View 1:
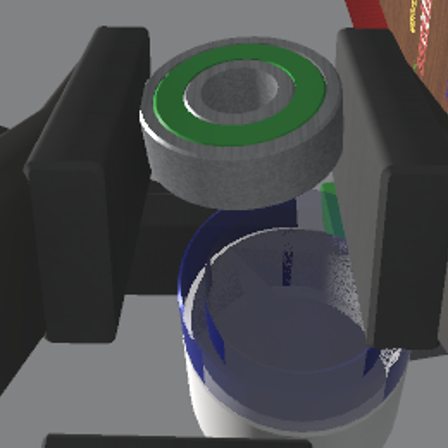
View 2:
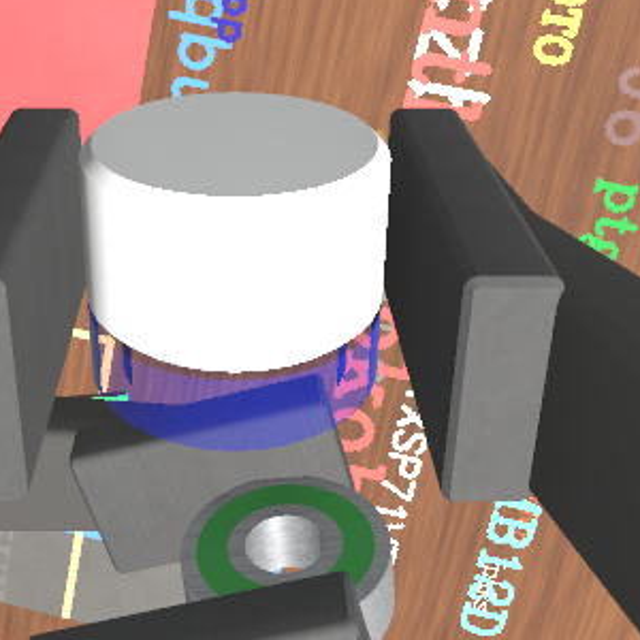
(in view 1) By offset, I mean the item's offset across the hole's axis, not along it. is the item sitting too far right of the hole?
no
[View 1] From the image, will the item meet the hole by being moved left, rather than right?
No
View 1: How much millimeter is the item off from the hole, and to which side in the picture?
6.0 mm to the left
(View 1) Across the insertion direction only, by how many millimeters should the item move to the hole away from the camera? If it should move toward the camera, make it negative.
-5.0 mm
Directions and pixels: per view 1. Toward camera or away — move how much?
5.0 mm toward the camera.
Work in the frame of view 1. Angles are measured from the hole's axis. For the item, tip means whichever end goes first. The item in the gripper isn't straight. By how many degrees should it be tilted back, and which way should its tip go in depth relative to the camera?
6°, tip away from the camera
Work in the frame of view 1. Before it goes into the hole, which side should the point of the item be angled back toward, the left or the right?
It should be angled back toward the left.
